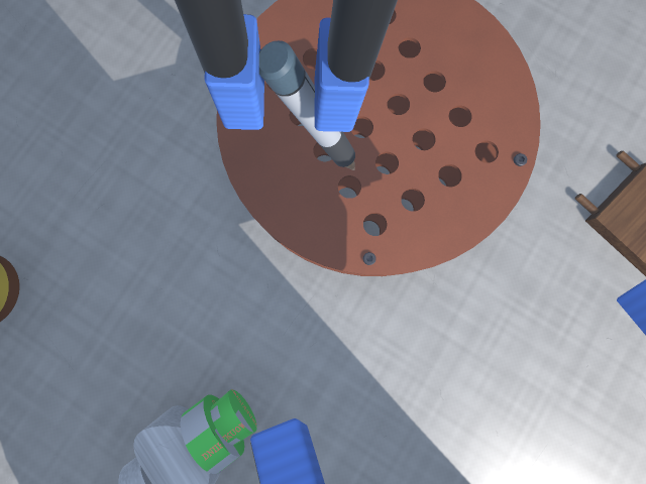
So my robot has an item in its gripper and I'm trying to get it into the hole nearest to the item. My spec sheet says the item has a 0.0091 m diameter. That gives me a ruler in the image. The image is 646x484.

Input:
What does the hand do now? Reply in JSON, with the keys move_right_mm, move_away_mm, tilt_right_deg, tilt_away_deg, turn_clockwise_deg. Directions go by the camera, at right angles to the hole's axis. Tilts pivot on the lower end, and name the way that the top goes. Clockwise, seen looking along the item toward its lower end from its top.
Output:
{"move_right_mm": 0.3, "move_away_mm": -3.6, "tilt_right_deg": 15, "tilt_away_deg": 6, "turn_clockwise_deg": 0}
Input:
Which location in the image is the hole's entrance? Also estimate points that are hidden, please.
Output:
(349, 186)
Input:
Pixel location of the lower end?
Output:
(354, 169)
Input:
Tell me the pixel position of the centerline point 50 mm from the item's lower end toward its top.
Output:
(324, 128)
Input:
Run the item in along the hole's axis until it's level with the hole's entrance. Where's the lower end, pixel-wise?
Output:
(351, 180)
